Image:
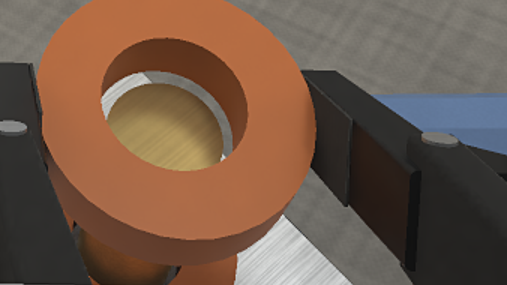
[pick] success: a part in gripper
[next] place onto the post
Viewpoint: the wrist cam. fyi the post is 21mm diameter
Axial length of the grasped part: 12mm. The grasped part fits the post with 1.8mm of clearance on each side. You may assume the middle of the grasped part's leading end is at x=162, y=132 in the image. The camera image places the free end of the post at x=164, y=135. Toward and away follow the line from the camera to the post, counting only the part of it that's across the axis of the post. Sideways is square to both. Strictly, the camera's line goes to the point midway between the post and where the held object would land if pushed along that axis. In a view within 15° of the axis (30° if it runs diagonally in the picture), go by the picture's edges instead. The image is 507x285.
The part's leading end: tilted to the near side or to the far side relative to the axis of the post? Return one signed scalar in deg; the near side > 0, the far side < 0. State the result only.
0
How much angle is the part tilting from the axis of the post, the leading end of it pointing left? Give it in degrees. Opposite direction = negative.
0
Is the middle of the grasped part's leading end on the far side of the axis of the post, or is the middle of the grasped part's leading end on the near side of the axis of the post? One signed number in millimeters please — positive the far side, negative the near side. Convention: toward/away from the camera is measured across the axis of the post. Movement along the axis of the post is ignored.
-1
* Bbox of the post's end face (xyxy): [105, 83, 223, 191]
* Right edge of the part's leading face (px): x=293, y=185
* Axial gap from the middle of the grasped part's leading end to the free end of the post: 3 mm
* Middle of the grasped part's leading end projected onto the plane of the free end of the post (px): x=160, y=139
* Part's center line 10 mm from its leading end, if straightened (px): x=171, y=106
